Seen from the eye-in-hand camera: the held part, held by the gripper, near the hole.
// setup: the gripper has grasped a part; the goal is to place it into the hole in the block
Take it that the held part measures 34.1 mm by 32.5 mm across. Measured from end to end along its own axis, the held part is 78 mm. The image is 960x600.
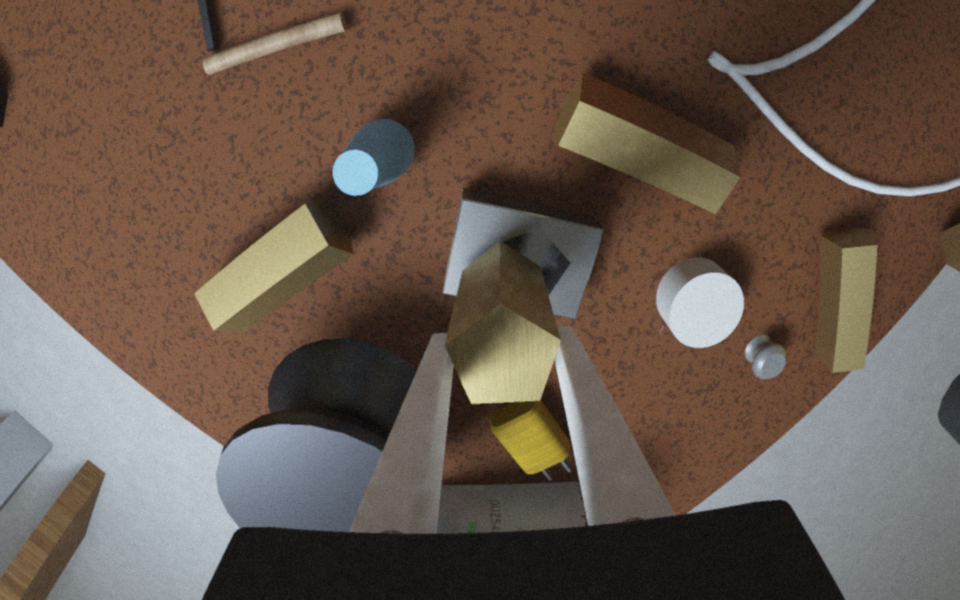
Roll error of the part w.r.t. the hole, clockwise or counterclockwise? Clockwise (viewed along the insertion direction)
counterclockwise
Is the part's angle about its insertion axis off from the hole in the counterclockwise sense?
Yes.
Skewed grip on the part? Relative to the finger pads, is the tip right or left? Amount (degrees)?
right, 1°
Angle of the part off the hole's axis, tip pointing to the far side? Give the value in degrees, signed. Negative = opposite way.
5
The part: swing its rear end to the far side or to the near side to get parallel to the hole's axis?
far side
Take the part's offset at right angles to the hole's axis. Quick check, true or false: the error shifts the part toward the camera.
False
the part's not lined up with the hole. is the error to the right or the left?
to the left
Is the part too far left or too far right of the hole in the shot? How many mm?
Left, 13 mm
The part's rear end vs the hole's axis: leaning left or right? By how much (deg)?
left, 1°
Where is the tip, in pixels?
(501, 280)
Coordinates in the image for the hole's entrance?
(528, 267)
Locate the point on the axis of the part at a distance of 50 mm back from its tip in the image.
(502, 324)
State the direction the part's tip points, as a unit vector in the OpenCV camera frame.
[0.03, -0.33, 0.94]
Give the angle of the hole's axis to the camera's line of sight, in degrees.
22°
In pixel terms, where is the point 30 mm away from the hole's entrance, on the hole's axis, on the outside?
(535, 294)
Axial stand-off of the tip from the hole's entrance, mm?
5 mm
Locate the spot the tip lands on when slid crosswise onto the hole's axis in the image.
(529, 271)
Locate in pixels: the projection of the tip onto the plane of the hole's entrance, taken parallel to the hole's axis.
(501, 276)
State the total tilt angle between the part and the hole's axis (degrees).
5°
